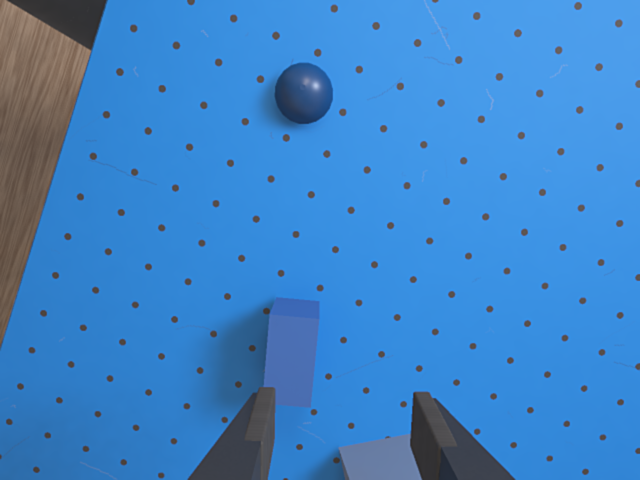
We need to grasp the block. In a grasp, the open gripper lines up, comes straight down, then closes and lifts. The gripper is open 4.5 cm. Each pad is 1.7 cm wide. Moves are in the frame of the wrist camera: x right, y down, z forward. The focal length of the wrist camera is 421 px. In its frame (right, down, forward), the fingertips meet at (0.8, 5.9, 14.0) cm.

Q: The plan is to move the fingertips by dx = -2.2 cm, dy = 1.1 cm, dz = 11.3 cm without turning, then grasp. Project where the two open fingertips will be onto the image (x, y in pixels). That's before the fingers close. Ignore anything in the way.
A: (259, 354) and (334, 356)

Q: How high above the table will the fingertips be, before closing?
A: 3.5 cm

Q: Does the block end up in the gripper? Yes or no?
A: Yes
